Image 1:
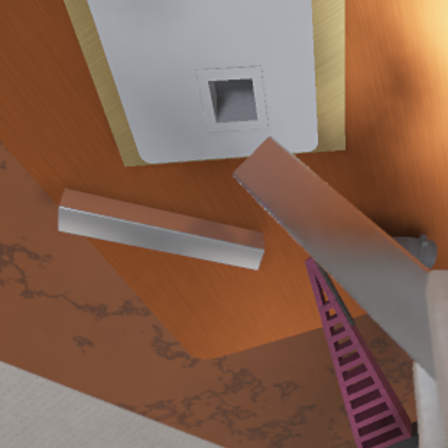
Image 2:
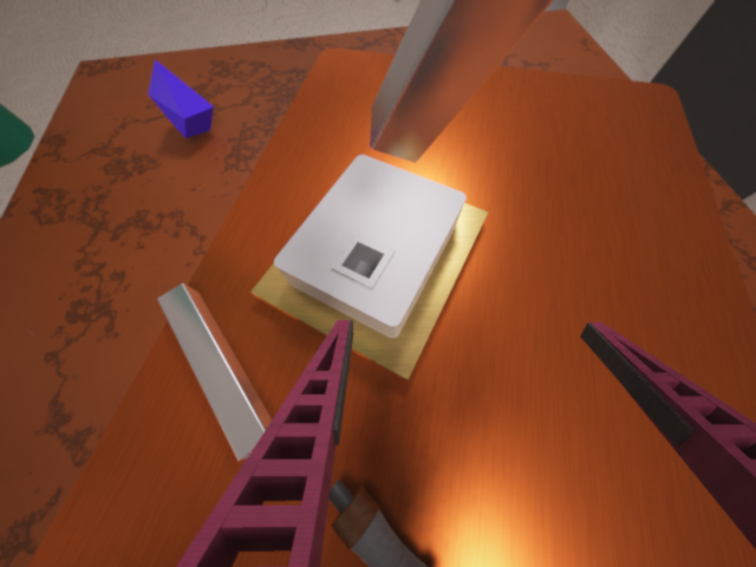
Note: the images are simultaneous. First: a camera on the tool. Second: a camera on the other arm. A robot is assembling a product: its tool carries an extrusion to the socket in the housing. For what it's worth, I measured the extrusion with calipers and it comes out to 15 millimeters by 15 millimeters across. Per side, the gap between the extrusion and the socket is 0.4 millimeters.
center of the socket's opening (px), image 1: (233, 101)
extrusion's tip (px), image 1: (265, 172)
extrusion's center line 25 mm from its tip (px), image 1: (313, 216)
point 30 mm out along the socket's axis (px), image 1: (234, 144)
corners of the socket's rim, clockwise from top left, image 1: (207, 81), (252, 78), (257, 120), (216, 123)
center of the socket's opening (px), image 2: (363, 259)
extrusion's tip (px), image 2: (394, 134)
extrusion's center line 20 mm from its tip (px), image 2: (432, 74)
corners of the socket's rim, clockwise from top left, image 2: (357, 241), (384, 253), (369, 279), (341, 265)
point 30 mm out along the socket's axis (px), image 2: (356, 222)
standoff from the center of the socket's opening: 65.1 mm
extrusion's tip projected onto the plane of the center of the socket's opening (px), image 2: (392, 250)
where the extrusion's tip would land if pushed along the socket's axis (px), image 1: (258, 68)
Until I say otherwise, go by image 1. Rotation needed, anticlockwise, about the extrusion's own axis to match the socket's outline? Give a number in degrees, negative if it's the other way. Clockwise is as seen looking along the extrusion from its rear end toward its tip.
-29
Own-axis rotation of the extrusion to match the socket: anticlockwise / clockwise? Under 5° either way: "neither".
clockwise
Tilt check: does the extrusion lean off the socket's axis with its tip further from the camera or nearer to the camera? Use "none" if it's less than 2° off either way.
further
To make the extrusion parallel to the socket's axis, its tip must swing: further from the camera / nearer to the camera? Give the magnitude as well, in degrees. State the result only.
5° nearer
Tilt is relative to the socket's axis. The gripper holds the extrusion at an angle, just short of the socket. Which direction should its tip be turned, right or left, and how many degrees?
Right, 26 degrees
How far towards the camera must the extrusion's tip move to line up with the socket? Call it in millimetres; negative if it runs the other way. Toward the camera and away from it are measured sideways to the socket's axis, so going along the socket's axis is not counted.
-12.4
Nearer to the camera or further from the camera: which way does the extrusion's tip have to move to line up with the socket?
further
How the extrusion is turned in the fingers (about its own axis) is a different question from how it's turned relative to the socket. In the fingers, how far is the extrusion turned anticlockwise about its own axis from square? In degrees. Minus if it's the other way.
29
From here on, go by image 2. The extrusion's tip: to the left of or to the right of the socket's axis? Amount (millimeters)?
15.0 mm right
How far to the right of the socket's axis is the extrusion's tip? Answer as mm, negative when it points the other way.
15.0
